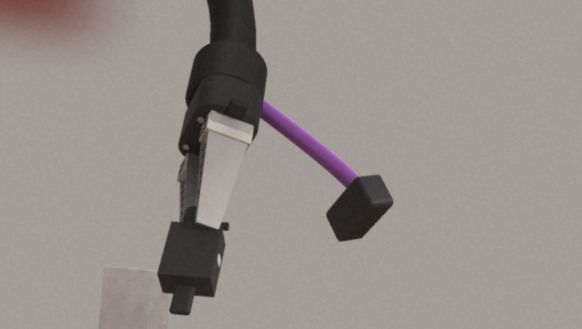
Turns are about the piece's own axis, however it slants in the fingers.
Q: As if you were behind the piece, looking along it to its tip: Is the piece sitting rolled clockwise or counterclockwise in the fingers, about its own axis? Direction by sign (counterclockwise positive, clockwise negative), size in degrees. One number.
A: -27
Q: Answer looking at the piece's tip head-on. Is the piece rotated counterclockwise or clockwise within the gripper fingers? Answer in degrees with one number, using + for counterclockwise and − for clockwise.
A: 27
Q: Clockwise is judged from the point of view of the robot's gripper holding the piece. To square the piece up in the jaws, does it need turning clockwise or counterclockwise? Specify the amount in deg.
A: 27° counterclockwise
